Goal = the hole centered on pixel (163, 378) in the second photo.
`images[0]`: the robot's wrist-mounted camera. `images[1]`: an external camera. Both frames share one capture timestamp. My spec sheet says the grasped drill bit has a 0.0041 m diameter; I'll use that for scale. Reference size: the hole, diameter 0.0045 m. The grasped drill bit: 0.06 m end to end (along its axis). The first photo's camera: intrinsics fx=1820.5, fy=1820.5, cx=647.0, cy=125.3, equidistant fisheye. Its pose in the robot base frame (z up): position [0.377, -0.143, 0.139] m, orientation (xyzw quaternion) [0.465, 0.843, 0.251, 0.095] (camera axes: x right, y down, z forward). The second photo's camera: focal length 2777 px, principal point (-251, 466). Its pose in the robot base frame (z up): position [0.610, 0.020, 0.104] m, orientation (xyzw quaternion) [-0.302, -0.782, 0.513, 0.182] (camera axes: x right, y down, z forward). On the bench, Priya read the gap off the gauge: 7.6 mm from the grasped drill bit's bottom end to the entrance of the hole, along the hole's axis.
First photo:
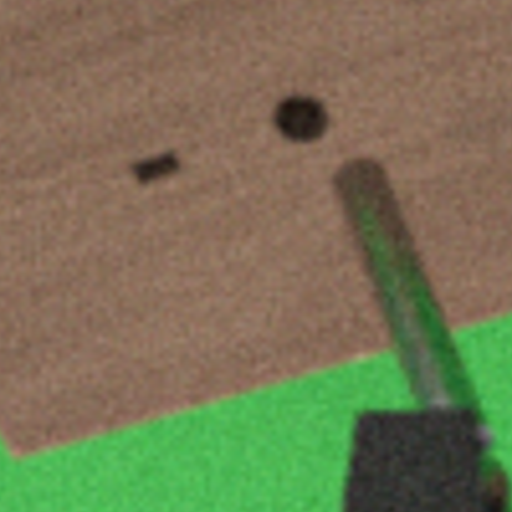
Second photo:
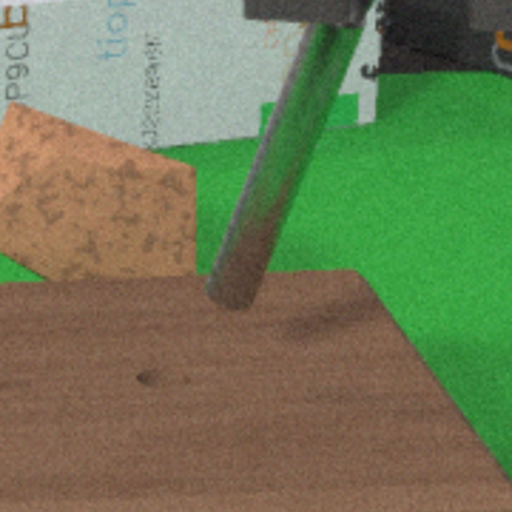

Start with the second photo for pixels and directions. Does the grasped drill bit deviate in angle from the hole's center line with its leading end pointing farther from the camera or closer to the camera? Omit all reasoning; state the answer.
Farther
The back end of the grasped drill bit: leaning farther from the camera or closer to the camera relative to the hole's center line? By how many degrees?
13° closer
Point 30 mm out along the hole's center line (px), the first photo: (261, 358)
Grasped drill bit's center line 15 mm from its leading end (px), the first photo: (413, 318)
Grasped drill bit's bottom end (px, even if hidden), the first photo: (358, 174)
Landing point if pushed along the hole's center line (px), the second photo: (223, 385)
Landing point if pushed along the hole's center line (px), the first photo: (364, 122)
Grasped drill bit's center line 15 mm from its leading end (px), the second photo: (288, 144)
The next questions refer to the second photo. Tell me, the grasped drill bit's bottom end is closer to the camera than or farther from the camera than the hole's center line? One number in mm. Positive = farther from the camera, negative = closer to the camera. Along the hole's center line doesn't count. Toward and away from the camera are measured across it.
-1.0
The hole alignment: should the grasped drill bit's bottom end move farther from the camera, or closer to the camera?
Farther
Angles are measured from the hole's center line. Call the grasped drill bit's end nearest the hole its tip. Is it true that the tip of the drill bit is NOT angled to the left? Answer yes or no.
no
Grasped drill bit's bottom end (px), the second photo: (227, 298)
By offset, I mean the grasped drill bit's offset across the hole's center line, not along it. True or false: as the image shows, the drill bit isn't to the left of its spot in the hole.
True
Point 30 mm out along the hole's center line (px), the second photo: (177, 21)
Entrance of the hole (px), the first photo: (300, 119)
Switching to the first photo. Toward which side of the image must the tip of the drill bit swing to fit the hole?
Right
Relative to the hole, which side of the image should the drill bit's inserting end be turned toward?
Right
